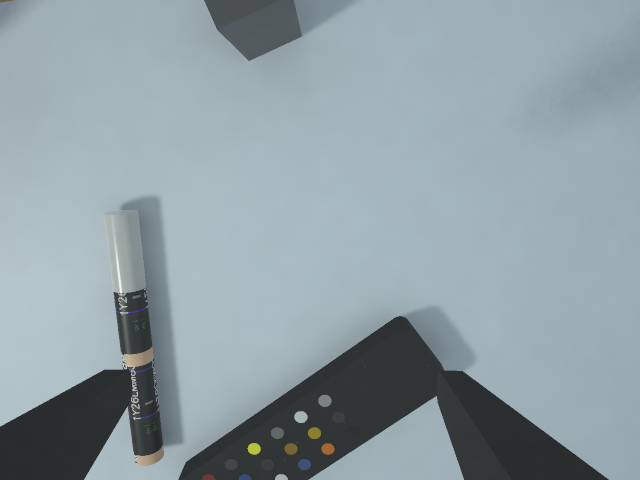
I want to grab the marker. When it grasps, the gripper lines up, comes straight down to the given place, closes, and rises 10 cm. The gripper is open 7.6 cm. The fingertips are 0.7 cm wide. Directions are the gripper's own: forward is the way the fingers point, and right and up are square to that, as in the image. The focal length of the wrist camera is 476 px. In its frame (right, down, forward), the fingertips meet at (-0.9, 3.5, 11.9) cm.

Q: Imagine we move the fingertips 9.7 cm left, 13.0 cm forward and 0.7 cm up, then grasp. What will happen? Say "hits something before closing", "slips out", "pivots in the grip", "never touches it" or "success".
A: success

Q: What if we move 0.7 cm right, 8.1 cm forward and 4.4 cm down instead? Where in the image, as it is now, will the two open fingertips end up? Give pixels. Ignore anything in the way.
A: (229, 382) and (404, 382)

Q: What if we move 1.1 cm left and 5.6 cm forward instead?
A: (162, 304) and (371, 304)
